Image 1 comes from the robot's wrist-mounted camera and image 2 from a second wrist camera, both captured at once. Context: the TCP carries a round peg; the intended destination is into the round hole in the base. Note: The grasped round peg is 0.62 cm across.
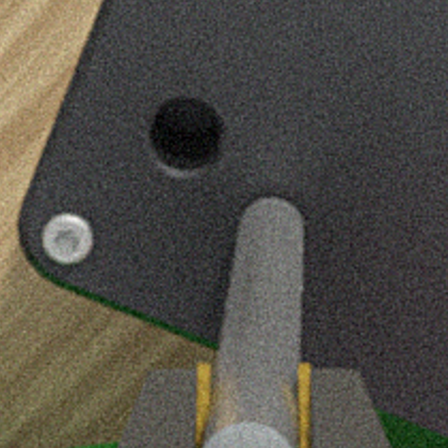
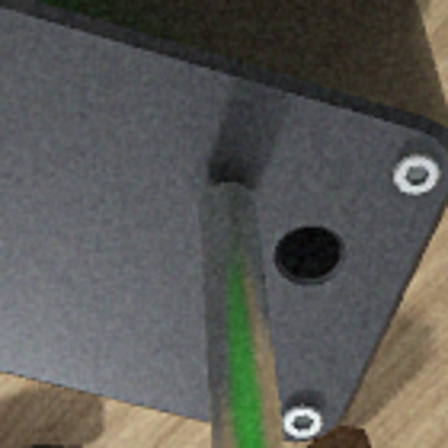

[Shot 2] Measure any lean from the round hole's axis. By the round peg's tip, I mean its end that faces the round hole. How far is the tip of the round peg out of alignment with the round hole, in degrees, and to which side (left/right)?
2 degrees, left

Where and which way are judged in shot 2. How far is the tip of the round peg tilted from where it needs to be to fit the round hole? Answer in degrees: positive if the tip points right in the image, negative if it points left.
-2°

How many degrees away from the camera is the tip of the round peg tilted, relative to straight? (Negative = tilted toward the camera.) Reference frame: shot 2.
-2°

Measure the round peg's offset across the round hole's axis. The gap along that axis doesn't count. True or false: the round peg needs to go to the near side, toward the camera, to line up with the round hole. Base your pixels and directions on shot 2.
False

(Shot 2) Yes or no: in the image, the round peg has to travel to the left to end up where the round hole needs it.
No

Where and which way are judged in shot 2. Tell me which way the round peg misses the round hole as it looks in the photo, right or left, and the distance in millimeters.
Left, 8.5 millimeters

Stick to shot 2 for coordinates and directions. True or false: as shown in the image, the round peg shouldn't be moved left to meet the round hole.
True
